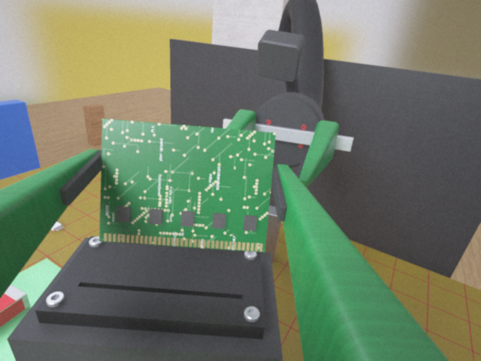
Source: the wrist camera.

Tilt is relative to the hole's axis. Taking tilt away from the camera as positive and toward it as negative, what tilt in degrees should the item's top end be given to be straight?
-20°
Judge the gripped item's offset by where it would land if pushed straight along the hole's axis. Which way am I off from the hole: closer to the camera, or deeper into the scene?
Deeper into the scene.
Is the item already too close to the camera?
No
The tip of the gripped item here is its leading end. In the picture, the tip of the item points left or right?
left
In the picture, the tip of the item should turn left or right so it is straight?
right
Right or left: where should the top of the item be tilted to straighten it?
left
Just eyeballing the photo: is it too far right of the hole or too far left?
It's too far right.
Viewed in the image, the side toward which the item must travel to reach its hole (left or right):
Left
